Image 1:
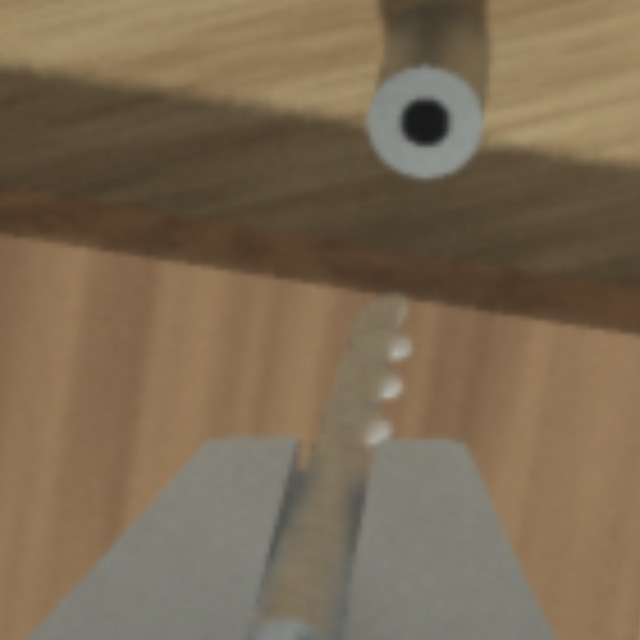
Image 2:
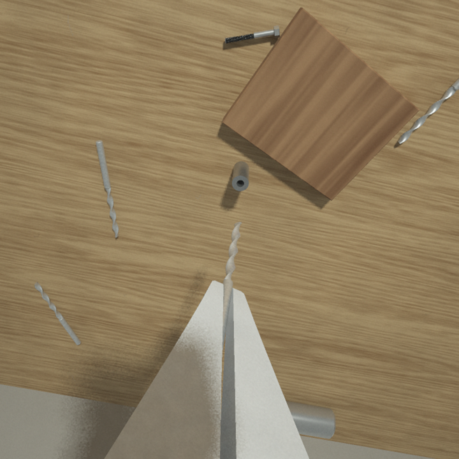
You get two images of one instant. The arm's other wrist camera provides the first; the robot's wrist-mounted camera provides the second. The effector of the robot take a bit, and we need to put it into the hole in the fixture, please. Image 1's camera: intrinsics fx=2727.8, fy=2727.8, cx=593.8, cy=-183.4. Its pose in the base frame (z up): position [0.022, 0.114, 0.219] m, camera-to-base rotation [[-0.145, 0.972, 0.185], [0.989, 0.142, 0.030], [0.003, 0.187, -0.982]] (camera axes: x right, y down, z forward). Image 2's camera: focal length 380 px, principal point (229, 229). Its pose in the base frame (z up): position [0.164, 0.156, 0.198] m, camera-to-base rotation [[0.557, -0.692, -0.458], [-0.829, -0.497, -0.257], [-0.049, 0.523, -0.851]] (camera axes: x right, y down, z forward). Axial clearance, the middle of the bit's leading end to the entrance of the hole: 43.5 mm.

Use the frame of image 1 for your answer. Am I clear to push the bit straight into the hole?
No. Swing the bit's tail end 9 deg farther from the camera, pivoting on its leading end. Then guide it straight in.

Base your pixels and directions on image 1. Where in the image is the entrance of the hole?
(425, 122)

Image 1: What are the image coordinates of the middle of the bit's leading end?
(386, 319)

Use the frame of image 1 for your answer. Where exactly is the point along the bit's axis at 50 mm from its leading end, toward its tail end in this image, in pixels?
(317, 556)

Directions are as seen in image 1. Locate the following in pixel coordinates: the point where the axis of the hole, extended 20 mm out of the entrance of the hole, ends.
(409, 203)

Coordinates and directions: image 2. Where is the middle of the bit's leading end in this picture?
(237, 223)

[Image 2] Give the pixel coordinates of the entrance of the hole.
(240, 183)

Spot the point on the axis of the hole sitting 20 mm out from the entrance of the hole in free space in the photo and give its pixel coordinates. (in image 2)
(239, 200)

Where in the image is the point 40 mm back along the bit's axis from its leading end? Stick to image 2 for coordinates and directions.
(226, 290)

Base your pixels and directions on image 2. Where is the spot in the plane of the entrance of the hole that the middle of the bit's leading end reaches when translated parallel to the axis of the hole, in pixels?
(240, 183)

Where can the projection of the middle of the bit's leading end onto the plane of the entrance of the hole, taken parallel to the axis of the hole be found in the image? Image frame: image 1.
(425, 122)

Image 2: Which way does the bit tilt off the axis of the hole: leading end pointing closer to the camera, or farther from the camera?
closer
